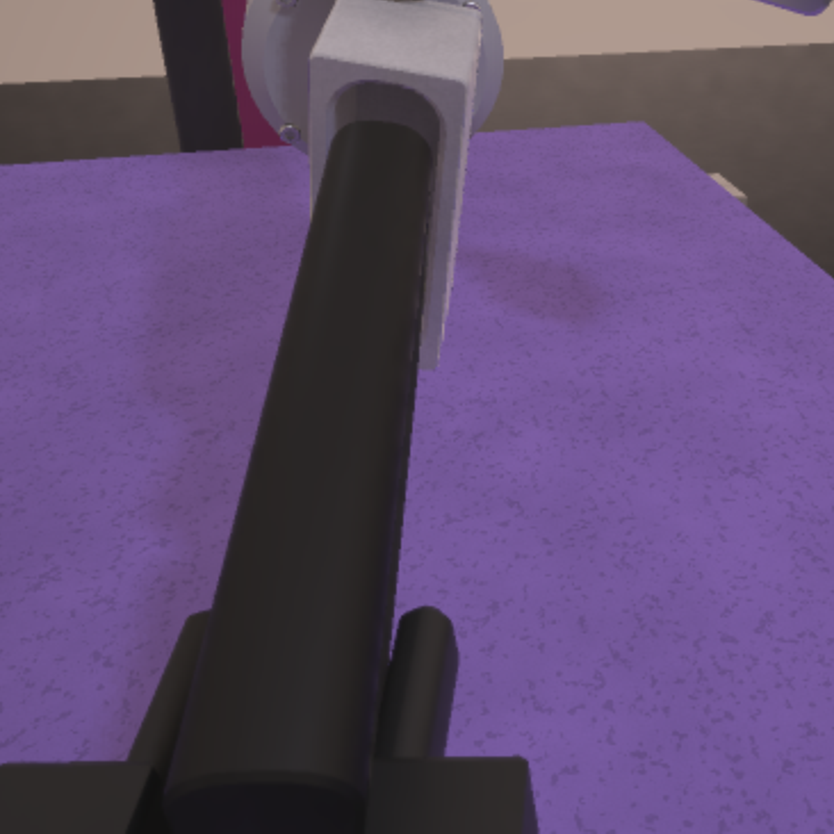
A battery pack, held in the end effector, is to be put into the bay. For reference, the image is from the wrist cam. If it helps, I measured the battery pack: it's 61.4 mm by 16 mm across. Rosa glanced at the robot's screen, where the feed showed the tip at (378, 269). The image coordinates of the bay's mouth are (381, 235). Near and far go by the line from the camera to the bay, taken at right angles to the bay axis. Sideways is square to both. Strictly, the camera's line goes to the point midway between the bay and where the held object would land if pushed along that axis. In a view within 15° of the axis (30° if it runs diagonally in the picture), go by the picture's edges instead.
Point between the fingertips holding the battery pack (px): (328, 631)
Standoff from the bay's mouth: 12.2 mm
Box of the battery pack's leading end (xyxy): [334, 123, 428, 386]
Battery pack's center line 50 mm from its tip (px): (341, 505)
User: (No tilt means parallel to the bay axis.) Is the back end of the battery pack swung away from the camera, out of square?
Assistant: No
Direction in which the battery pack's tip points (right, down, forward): [-0.09, -0.66, 0.75]
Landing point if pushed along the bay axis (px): (390, 226)
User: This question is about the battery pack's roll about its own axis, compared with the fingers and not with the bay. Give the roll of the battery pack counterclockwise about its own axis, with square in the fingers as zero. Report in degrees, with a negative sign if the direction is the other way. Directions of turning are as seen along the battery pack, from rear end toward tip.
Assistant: -12.0
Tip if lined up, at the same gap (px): (368, 278)
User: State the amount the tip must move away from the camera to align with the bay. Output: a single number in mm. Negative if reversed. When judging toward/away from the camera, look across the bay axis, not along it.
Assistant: 2.6
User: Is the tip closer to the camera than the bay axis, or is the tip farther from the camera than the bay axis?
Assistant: Closer
